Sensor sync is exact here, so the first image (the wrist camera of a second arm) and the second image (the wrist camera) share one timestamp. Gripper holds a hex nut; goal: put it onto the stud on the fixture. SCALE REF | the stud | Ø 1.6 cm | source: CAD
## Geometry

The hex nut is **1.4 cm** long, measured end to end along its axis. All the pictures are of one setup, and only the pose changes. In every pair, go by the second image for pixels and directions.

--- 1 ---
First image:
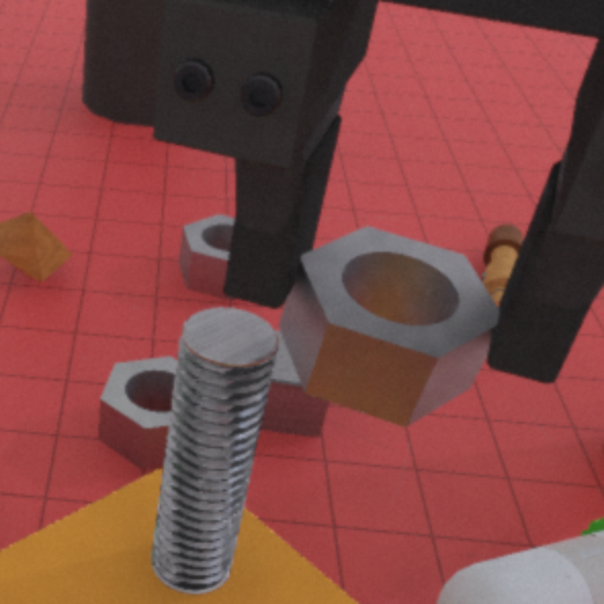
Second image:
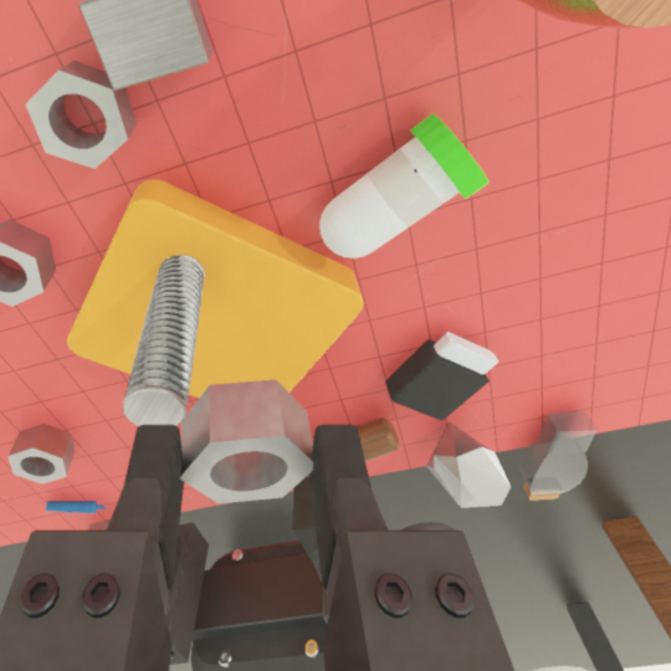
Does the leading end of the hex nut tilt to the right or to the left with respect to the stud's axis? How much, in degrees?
Left, 5 degrees

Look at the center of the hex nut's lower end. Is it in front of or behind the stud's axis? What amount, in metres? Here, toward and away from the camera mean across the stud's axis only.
In front, 0.004 m

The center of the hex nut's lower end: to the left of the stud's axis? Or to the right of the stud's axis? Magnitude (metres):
Right, 0.022 m

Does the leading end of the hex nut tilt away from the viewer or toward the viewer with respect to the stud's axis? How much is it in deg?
Toward, 4 degrees

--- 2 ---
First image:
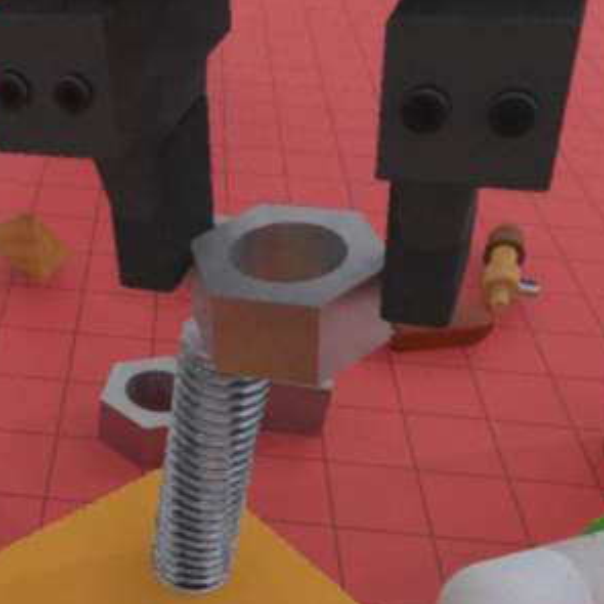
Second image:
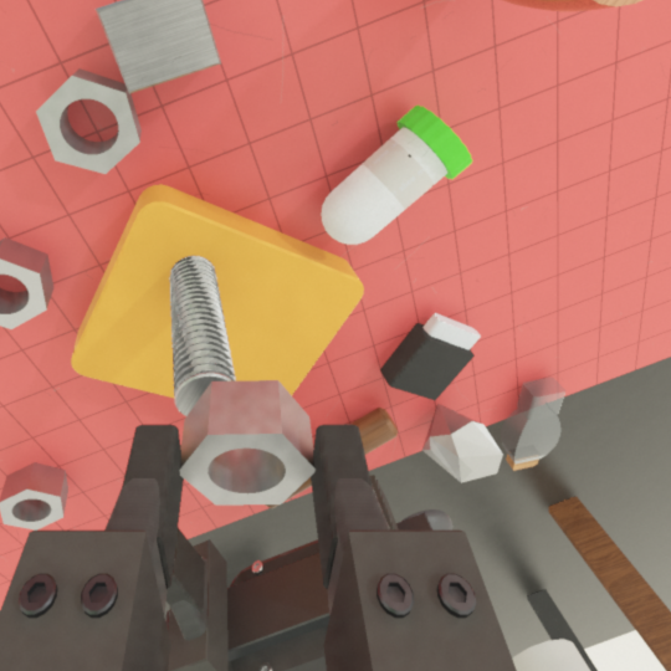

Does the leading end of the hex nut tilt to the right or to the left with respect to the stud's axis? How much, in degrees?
Right, 10 degrees

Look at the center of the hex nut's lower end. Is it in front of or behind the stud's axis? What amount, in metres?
Behind, 0.003 m

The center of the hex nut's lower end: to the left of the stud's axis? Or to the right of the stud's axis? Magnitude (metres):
Right, 0.009 m

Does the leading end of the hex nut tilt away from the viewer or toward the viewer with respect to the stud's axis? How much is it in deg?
Toward, 3 degrees
